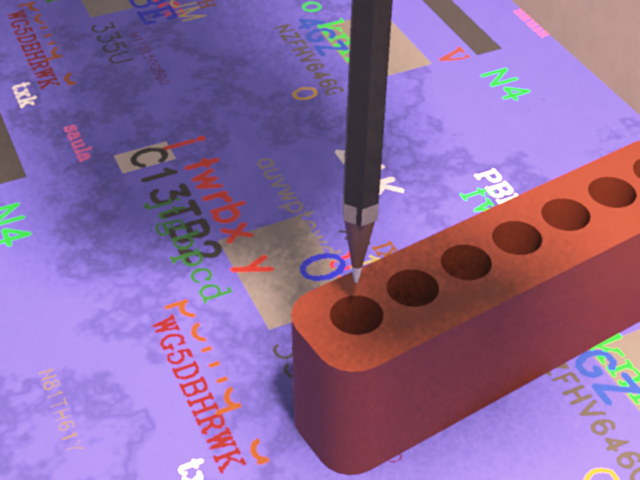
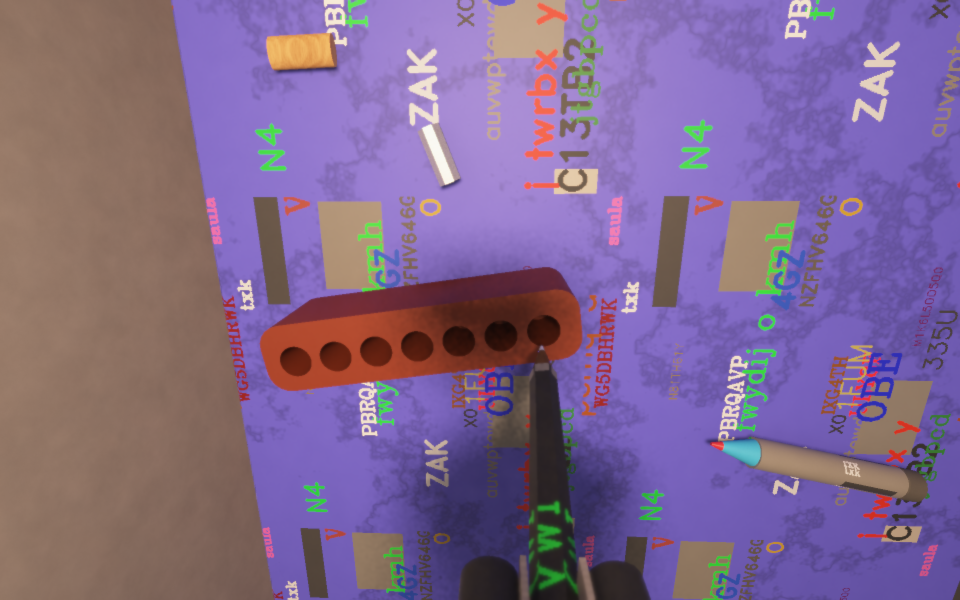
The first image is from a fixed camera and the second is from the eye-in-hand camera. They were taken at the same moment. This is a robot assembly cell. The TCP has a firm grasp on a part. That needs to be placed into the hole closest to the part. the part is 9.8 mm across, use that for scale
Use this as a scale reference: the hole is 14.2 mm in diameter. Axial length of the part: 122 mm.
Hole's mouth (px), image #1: (356, 314)
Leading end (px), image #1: (356, 281)
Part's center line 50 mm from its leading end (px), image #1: (365, 114)
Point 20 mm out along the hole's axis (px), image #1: (358, 259)
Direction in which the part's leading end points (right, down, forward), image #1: [-0.03, 0.80, 0.60]
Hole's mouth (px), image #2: (543, 330)
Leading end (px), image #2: (541, 346)
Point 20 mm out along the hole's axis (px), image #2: (549, 349)
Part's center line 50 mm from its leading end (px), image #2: (545, 422)
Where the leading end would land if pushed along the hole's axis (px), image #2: (539, 339)
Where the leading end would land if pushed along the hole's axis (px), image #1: (355, 303)
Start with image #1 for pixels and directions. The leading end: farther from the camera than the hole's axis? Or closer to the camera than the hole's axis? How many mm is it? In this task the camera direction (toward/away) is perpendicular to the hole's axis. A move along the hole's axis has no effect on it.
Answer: Farther, 4.2 mm
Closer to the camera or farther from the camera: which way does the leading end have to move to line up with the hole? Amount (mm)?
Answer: Closer, 4.2 mm
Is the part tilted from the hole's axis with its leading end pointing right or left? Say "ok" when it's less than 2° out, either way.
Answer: ok
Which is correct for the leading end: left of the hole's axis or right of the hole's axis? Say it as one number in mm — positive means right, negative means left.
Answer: -0.4
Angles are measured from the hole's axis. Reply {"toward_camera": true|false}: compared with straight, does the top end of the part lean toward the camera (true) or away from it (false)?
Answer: {"toward_camera": false}
